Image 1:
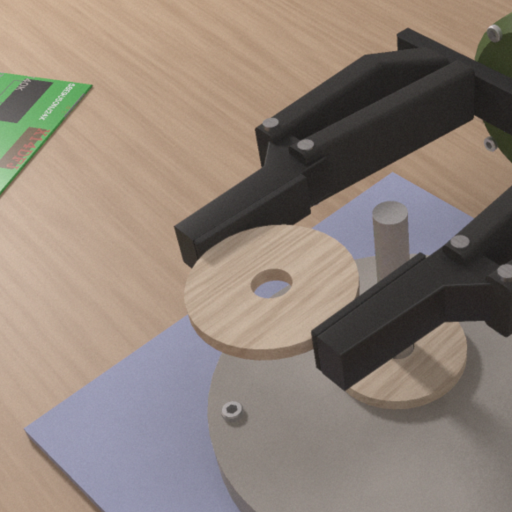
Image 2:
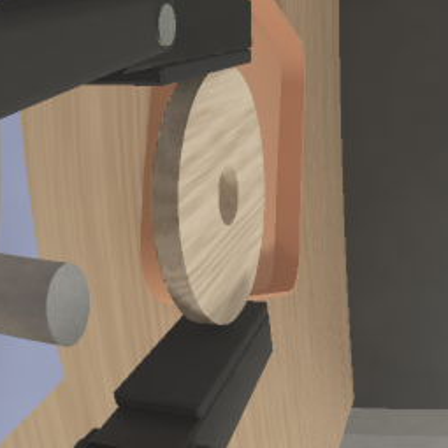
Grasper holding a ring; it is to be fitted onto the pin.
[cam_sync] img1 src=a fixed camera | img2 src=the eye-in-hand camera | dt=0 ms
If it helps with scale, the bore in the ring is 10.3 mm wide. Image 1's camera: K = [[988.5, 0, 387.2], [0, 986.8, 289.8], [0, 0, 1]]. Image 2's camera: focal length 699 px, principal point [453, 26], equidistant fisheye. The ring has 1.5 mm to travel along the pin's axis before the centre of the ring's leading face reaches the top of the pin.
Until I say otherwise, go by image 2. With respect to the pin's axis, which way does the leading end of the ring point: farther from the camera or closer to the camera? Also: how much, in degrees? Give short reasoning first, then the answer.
Leading end at [204, 193]
10 mm back along its center line: [262, 195]
If it were straight, that would be at [262, 195]
The difference has a component of 0.0 px farther from the camera
At about 1.78 px/mm, that's 0.0 / 1.78 = 0.0 mm
Its rear end leans asin(0.0 / 10) = 0° that way
So: 0°
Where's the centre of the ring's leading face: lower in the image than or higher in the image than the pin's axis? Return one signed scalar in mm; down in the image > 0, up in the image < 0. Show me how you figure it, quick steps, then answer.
Leading end at [204, 193], pin at [69, 305]
Gap along the axis ≈ 1.5 mm
Pushed straight on, it lands at [196, 193]
Its miss has a component of 119.1 px up in the image
Scale that way ≈ 7.14 px/mm
Offset = 119.1 / 7.14 = 16.7 mm
So: -16.7
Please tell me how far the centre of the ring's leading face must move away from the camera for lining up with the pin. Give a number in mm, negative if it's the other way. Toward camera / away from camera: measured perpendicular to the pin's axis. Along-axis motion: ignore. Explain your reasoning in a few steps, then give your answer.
Image 2: leading end at [204, 193], pin at [69, 305]
Image 1: leading end at [273, 295], pin at [389, 212]
Let g be the gap along the axis, d the offset away from image 2's camera, and s the offset downward in image 2
s ≈ -16.7 mm
In image 2 it looks 20.6 mm out along the axis: 0.85 g + 0.52 d + 0.06 s = 20.6
In image 1 it looks -29.9 mm across the axis (right is positive): -0.93 d - 0.38 s = -29.9
Solving: g = 1.6 mm, d = 39.0 mm
So: -39.0
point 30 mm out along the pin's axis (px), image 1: [384, 121]
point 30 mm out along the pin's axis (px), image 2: [326, 329]
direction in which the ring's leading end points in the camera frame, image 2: [-1.00, 0.01, 0.01]
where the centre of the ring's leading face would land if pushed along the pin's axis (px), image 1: [274, 299]
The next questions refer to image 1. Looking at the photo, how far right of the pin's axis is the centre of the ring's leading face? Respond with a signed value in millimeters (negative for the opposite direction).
-32.3
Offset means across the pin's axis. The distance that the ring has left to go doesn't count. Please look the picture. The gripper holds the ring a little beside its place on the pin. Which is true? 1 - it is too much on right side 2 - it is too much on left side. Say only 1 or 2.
2
